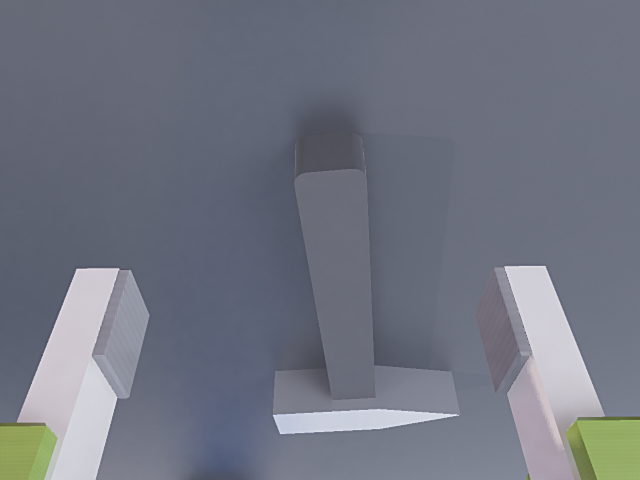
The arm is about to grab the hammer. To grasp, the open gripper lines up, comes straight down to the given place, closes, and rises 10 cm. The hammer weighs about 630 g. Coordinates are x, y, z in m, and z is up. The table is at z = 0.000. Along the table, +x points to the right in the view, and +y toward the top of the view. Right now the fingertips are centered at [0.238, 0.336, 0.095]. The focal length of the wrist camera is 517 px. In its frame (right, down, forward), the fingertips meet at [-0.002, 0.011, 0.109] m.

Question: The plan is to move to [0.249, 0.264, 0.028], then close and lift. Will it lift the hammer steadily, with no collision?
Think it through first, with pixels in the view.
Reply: Open fingertips: [250, 264] and [430, 263]
Their height above the table: 0.028 m
Way in: clear.
Between the pads: nothing. They close 0.006 m short of it.
Answer: No.

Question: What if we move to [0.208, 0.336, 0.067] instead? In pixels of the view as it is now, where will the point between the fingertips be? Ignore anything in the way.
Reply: [192, 202]

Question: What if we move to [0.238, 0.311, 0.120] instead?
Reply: [314, 454]
